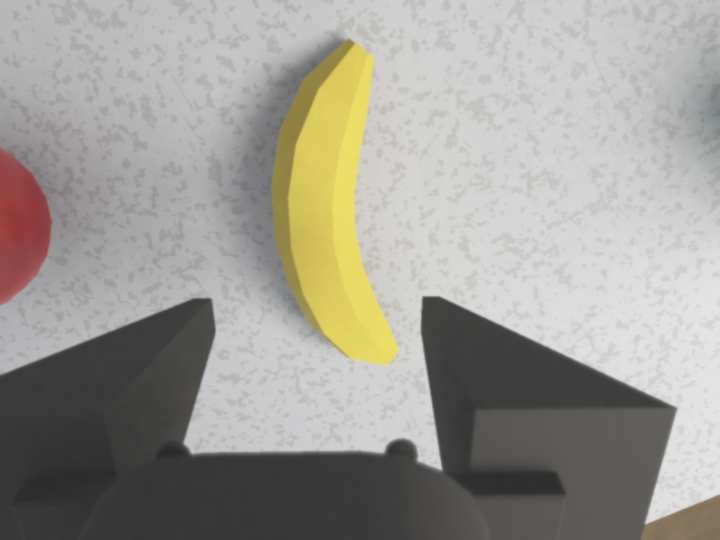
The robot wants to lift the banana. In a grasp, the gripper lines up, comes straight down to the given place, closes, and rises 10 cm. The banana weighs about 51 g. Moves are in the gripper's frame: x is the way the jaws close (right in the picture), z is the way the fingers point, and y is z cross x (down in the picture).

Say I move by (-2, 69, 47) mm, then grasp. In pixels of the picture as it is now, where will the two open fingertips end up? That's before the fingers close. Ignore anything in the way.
(252, 409) and (395, 407)

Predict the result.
The fingers miss it, and close on air.
